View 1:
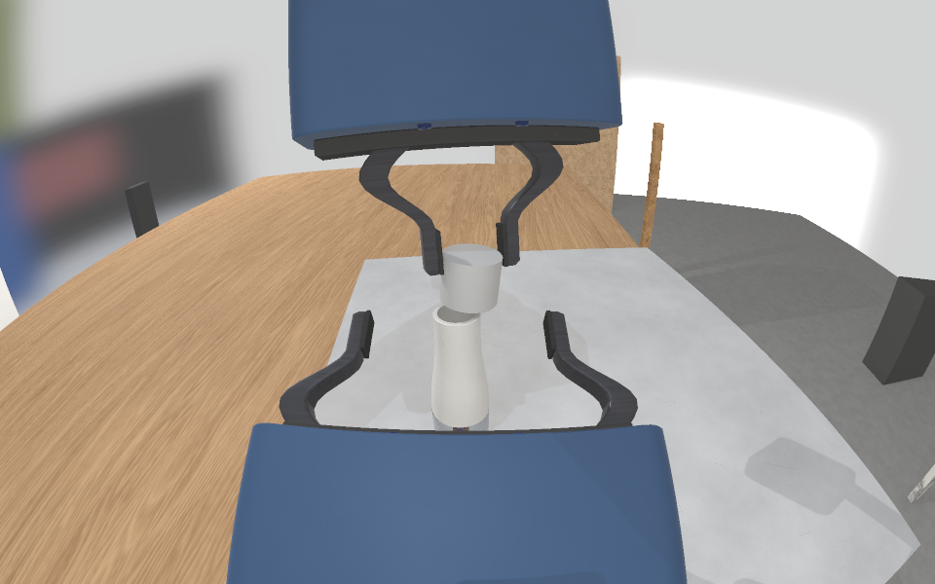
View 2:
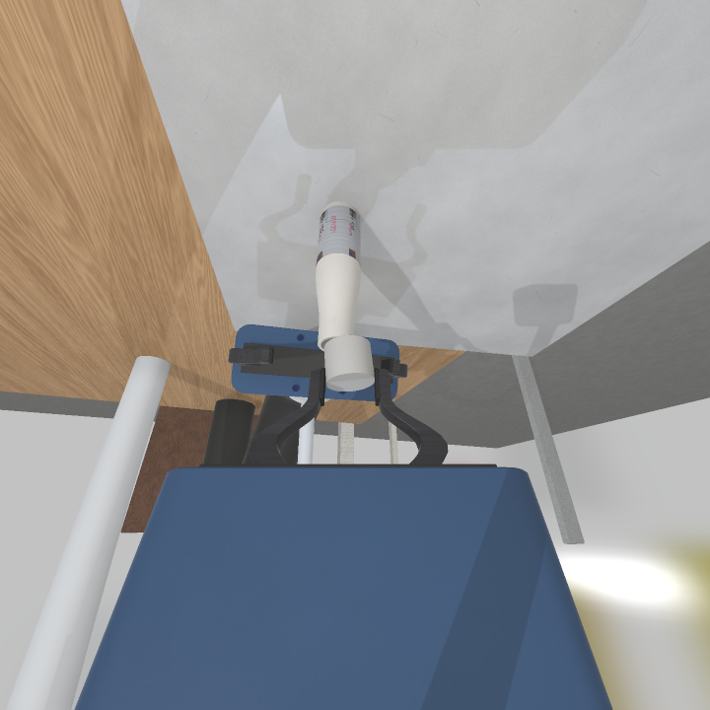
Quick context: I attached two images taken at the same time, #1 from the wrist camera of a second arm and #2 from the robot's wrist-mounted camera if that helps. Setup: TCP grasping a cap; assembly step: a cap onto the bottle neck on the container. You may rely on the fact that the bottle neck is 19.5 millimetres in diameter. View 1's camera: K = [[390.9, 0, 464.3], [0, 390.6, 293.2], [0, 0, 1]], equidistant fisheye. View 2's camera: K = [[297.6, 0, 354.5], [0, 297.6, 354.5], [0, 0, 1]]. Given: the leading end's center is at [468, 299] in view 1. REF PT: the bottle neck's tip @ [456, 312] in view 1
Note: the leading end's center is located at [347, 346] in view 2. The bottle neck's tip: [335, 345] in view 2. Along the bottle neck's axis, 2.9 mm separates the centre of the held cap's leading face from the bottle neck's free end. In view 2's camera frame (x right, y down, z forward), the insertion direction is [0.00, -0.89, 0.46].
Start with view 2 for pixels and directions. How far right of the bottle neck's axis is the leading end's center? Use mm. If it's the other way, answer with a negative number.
5.9
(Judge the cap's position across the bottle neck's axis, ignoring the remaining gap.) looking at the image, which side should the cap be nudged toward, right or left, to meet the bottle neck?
left
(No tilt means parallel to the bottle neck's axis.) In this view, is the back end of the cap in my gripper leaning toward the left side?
No
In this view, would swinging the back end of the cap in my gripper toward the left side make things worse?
No
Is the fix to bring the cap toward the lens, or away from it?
Away from the lens, 4.4 mm.
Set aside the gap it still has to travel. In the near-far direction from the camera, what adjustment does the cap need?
Move it farther from the camera.
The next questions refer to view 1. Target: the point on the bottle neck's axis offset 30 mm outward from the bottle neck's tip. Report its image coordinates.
[454, 242]
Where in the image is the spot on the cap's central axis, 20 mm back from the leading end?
[472, 254]
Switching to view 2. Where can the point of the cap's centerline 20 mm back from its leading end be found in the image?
[350, 382]
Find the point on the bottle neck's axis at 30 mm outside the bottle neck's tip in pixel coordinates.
[334, 399]
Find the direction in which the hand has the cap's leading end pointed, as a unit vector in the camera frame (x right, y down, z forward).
[-0.10, -0.89, 0.45]
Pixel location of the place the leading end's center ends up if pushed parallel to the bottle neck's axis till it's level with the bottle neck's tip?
[347, 341]
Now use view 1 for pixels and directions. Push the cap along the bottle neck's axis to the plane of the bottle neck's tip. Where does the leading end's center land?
[468, 305]
